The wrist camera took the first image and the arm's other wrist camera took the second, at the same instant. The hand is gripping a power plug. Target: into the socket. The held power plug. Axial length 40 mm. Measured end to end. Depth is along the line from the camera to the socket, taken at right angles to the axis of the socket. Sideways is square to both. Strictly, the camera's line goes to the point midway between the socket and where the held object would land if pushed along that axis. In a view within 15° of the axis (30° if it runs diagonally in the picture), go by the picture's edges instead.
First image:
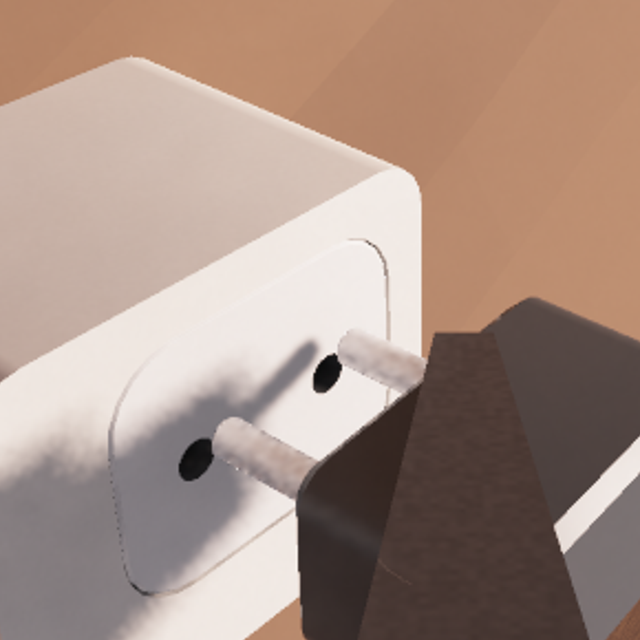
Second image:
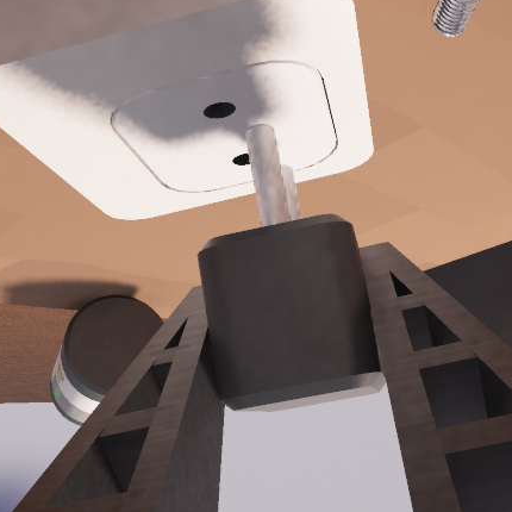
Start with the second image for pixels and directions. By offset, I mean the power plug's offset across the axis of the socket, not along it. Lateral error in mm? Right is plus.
5.2 mm
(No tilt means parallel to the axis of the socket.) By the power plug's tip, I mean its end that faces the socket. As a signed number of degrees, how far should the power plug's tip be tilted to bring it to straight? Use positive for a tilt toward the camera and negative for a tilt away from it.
-4°
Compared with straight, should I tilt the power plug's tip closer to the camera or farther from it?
Farther from the camera.
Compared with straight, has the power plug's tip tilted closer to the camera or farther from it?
Closer to the camera.
